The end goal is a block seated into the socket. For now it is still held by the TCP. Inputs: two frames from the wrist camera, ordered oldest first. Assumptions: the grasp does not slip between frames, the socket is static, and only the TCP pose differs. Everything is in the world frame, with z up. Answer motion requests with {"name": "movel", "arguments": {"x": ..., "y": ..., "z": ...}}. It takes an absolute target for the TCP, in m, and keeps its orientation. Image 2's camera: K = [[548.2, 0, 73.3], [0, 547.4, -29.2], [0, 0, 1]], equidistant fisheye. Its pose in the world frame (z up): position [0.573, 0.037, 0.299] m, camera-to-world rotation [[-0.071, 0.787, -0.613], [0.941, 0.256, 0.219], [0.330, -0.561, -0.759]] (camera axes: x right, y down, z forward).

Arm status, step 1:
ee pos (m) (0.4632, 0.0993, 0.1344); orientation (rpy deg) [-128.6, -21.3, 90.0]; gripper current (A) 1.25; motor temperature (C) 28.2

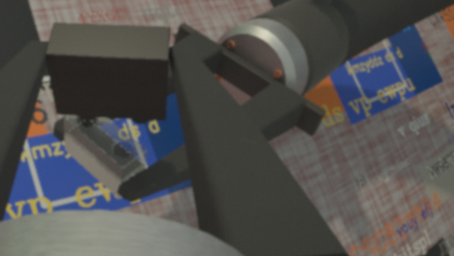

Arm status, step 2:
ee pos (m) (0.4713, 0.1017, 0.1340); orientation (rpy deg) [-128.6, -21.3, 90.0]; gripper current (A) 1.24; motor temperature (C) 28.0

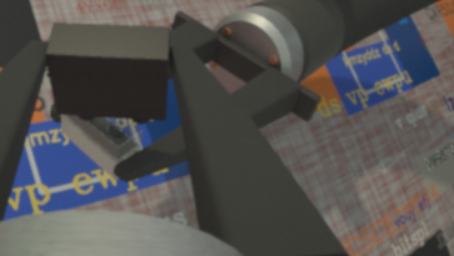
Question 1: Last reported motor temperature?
28.0 C
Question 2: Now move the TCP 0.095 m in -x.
{"name": "movel", "arguments": {"x": 0.3763, "y": 0.1017, "z": 0.1340}}
